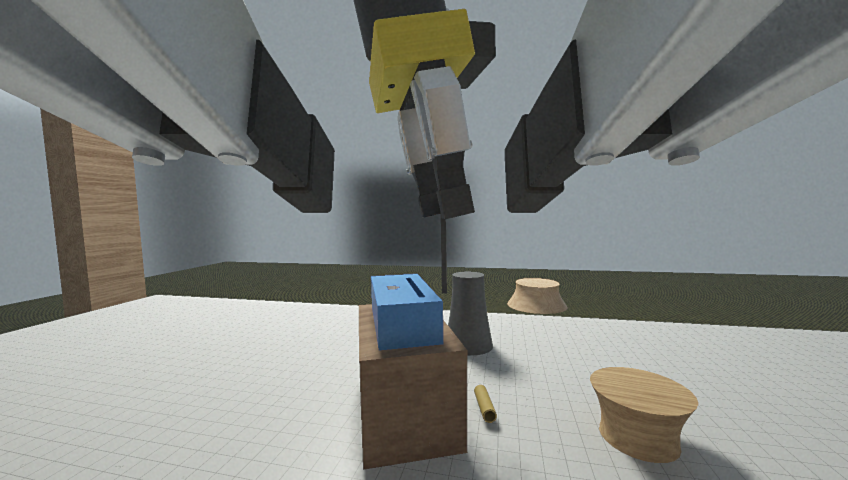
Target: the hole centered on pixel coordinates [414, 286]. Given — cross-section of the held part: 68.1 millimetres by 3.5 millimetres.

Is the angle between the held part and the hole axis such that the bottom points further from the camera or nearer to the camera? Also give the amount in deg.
1° nearer
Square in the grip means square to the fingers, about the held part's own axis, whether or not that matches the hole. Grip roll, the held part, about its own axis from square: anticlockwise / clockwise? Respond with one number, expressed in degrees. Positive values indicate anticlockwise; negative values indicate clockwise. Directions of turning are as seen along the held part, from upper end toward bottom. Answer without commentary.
-15
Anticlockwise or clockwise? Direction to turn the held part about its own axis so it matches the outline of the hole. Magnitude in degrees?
15° anticlockwise
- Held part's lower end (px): [444, 284]
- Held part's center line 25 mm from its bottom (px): [444, 253]
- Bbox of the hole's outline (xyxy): [405, 277, 425, 297]
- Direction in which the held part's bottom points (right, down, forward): [0.02, 1.00, 0.07]
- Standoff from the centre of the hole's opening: 1.0 mm
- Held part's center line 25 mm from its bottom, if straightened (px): [444, 253]
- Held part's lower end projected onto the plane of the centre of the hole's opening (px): [444, 285]
